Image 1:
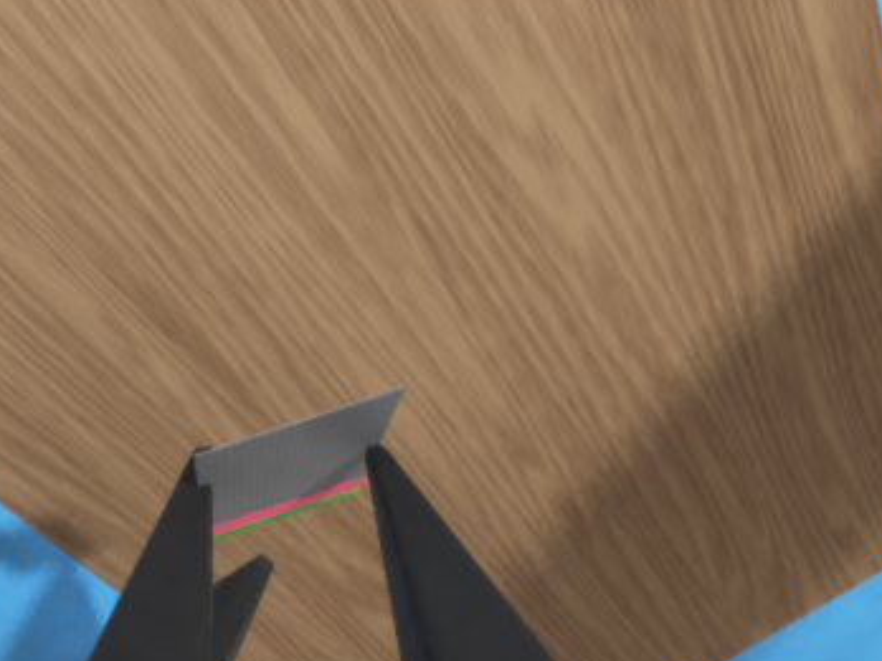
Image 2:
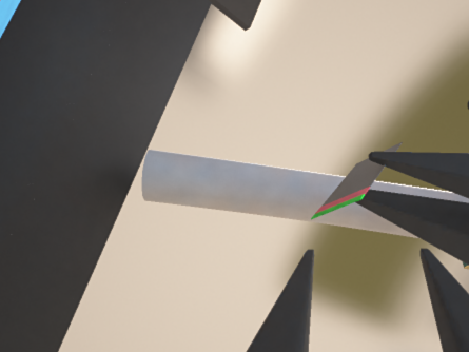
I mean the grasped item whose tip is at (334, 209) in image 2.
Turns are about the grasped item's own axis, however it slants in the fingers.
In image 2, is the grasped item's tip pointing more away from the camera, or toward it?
Toward

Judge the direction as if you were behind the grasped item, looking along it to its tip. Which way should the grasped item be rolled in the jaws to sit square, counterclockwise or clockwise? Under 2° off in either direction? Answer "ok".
Clockwise

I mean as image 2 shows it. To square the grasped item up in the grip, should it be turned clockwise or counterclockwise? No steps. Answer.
Counterclockwise

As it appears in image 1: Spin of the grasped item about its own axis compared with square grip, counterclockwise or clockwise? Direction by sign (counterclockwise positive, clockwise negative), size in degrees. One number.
18.4
